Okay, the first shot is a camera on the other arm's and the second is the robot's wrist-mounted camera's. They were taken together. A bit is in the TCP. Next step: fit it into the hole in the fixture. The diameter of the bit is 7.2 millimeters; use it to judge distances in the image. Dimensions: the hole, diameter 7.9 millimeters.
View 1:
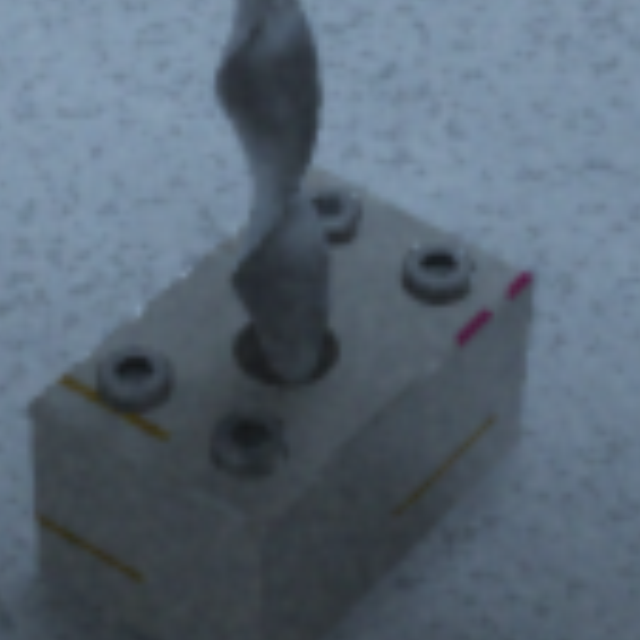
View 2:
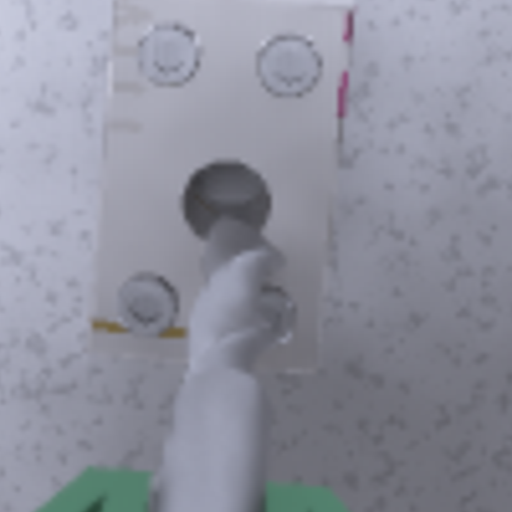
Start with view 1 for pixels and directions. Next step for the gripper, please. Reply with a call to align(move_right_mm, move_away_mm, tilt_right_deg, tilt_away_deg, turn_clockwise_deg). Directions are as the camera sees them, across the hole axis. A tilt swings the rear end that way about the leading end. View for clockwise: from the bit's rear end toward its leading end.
align(0.0, 3.5, 4, 3, 0)
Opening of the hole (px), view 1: (286, 349)
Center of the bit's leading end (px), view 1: (286, 349)
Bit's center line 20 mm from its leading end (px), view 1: (271, 144)
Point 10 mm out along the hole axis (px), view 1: (288, 248)
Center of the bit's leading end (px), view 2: (246, 245)
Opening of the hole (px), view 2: (226, 203)
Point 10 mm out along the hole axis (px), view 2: (223, 231)
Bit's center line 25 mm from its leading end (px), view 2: (231, 351)
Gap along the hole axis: 3.3 mm
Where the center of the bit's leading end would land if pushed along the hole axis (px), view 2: (247, 236)
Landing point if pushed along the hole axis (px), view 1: (285, 382)
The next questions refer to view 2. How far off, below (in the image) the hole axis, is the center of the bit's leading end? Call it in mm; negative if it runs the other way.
+3.0
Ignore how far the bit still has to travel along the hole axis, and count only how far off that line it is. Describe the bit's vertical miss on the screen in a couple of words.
Too far down
